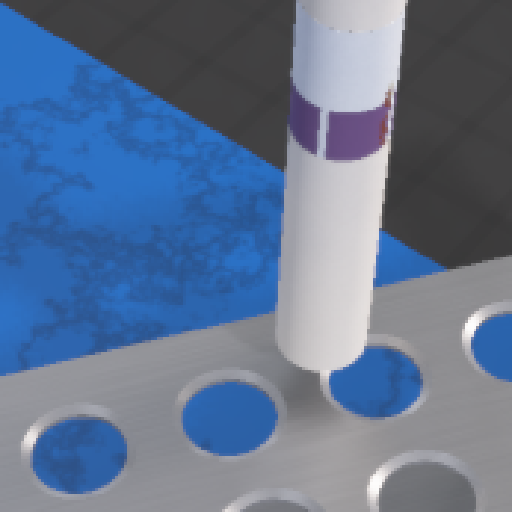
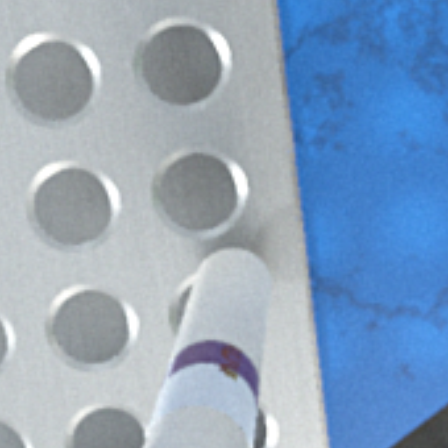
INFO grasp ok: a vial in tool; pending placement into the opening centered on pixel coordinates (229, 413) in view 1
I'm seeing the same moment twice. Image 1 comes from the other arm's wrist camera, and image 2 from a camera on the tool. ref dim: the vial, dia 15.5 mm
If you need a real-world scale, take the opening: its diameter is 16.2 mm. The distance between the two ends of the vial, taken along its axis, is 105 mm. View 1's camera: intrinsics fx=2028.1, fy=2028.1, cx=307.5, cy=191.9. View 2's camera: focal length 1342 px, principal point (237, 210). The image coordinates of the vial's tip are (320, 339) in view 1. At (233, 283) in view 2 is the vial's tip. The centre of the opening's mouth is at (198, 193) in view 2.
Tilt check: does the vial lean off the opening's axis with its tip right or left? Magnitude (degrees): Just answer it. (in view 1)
Left, 3°

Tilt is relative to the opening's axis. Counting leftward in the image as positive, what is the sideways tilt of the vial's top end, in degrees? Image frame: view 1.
-3°

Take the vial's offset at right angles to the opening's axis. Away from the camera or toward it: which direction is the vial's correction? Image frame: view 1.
Toward the camera.

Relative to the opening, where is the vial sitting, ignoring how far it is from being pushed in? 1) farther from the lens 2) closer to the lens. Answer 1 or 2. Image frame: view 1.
1

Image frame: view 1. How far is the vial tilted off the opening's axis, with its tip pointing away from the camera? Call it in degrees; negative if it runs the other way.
1
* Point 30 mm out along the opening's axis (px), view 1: (225, 298)
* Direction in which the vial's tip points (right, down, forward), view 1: [-0.05, 0.68, 0.74]
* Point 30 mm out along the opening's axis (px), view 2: (187, 227)
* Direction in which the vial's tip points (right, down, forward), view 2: [0.07, -0.26, 0.96]
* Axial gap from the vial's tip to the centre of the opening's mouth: 7.1 mm
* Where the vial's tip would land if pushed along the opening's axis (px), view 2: (235, 274)
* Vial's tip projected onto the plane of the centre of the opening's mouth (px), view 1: (320, 365)
